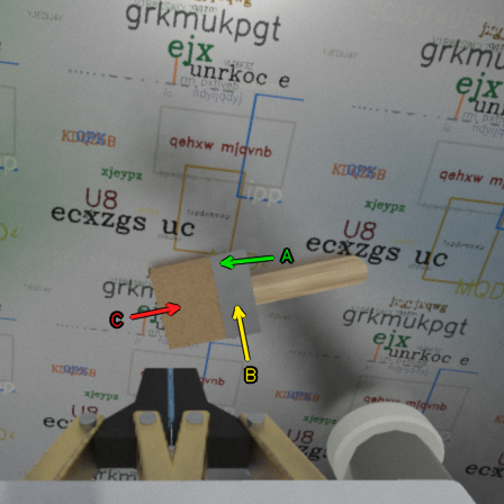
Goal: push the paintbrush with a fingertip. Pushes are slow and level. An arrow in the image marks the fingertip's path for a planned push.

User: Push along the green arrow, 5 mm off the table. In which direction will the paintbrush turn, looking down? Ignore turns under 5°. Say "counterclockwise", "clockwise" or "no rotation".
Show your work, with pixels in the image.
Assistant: The push goes from (272, 257) to (222, 263).
In the image, it goes mostly left.
The center of mass is at (237, 294).
The push's line passes above the center of mass.
Pushing left, above the center of mass, turns it counterclockwise.
Answer: counterclockwise
